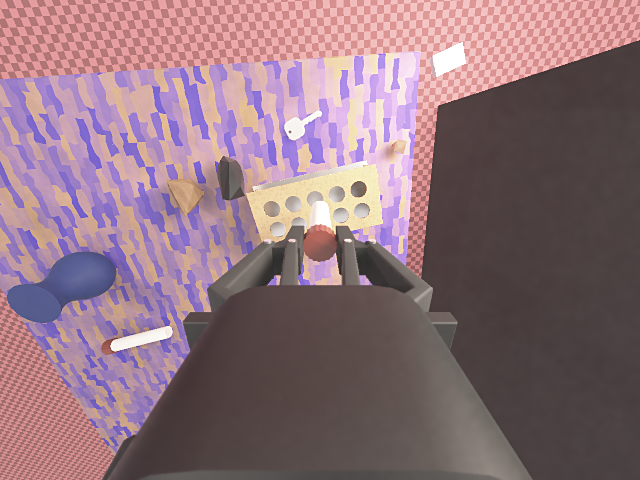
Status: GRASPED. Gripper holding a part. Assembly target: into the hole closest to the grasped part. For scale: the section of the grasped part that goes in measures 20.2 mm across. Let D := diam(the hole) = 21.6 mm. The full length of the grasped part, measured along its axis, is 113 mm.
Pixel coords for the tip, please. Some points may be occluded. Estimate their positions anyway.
(320, 209)
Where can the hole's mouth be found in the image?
(315, 199)
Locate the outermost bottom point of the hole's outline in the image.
(315, 207)
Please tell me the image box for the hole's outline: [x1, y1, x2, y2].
[306, 191, 323, 207]
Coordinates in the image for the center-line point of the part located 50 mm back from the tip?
(320, 221)
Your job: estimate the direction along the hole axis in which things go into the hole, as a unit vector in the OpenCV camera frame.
[-0.07, -0.36, 0.93]
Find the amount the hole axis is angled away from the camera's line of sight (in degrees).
12°
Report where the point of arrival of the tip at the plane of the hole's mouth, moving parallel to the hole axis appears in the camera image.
(318, 203)
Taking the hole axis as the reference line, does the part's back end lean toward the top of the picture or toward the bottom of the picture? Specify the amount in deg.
0°
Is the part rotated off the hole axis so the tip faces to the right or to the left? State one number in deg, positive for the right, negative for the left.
+4
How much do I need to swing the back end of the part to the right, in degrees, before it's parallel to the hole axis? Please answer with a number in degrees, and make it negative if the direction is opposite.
+4
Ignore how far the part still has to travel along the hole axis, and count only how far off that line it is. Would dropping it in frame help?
No
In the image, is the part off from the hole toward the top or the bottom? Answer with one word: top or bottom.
bottom
